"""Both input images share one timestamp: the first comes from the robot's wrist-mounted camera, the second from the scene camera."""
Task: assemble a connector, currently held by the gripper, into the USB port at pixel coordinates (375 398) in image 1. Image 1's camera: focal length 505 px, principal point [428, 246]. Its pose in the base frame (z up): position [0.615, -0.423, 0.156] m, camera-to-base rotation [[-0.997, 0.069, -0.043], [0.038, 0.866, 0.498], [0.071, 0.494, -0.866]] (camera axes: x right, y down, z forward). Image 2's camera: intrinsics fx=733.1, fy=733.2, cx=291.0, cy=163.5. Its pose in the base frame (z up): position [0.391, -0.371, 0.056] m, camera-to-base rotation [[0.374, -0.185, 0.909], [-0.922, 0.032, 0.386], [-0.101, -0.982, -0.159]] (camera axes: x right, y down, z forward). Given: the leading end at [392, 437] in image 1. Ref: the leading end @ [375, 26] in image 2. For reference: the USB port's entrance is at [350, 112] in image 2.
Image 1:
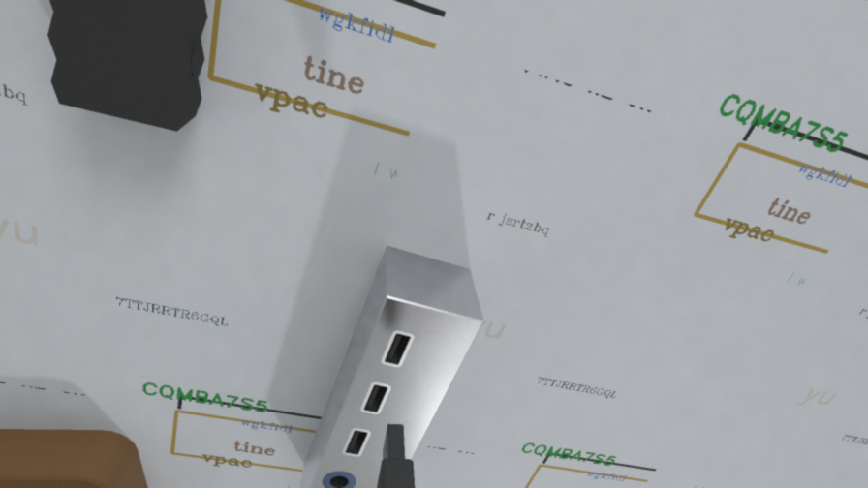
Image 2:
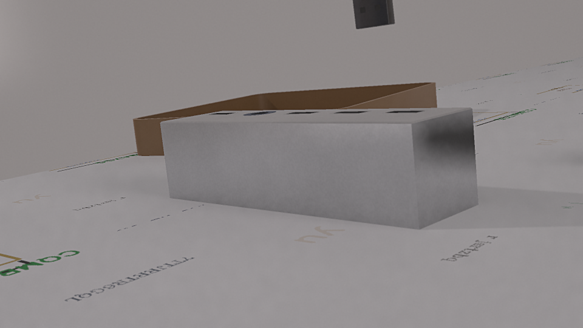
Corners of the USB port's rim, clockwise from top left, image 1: [374, 384], [388, 387], [377, 412], [363, 409]
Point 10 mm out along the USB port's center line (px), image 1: [375, 422]
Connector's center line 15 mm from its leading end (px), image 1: [394, 487]
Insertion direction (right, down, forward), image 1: [-0.07, -0.49, 0.87]
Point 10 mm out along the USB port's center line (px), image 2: [347, 83]
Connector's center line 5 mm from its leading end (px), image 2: [373, 10]
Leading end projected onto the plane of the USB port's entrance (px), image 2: [382, 112]
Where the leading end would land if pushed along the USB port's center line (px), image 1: [392, 368]
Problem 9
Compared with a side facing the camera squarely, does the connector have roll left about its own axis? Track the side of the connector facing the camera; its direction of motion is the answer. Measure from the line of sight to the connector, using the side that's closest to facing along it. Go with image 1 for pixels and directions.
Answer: No
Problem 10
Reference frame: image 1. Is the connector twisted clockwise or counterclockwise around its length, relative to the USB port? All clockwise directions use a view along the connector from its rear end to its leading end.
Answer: Counterclockwise
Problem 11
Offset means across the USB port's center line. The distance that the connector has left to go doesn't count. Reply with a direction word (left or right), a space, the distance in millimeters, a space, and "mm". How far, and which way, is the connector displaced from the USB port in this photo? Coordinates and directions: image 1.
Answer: right 5.4 mm
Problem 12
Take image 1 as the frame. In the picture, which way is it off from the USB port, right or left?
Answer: right
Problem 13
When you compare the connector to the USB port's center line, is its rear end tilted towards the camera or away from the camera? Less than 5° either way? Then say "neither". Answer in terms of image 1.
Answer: neither
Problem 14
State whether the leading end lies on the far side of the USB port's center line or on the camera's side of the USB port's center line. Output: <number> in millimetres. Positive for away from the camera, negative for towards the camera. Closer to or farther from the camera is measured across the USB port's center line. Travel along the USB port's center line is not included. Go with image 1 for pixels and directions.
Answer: -13.6
